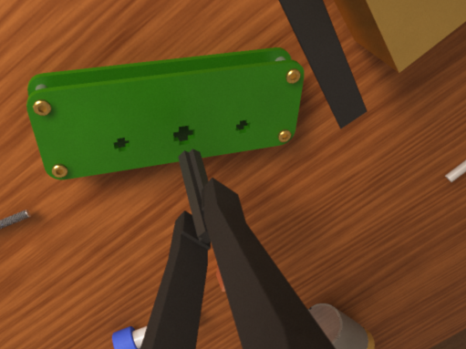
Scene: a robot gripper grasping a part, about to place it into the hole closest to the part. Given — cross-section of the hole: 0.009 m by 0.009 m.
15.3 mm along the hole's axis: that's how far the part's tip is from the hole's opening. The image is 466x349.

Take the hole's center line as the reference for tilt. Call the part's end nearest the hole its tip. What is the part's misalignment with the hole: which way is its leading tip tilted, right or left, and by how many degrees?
Right, 6.2 degrees

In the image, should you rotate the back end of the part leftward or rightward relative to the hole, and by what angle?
Rightward, 6.2°

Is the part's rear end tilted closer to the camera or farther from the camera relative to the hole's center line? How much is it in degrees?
farther, 10.4°

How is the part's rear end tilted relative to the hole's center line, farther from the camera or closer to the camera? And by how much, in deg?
farther, 10.4°
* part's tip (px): (189, 157)
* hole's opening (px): (184, 135)
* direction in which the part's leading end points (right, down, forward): [-0.22, -0.79, 0.58]
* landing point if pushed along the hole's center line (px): (180, 136)
